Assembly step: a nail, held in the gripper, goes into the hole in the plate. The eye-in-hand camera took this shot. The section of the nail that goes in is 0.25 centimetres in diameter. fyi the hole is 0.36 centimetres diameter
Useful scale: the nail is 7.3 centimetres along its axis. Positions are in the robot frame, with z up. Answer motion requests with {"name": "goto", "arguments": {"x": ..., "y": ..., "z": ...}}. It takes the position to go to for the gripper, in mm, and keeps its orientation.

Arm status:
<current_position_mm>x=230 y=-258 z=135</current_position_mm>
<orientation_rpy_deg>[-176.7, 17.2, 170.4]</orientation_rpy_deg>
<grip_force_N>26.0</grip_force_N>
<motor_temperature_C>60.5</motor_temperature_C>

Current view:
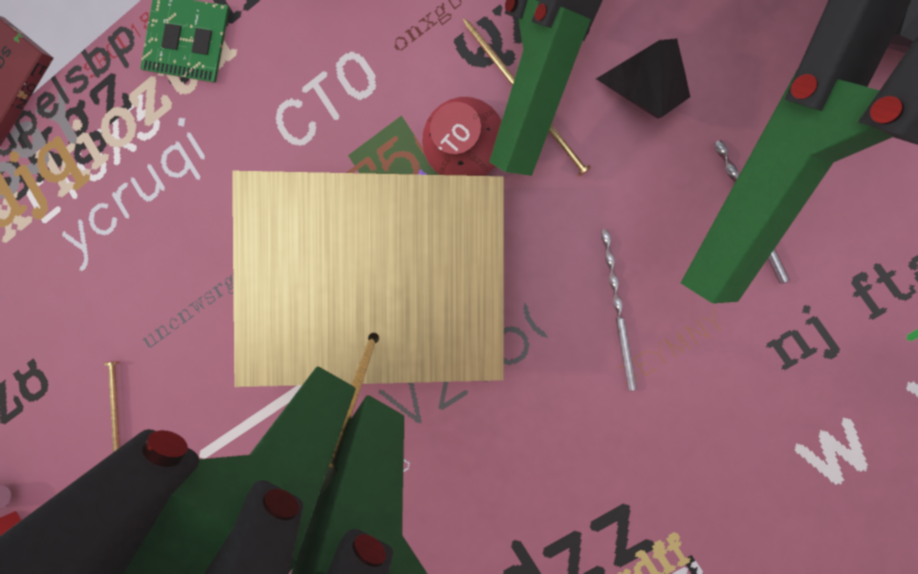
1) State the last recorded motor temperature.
60.5 C
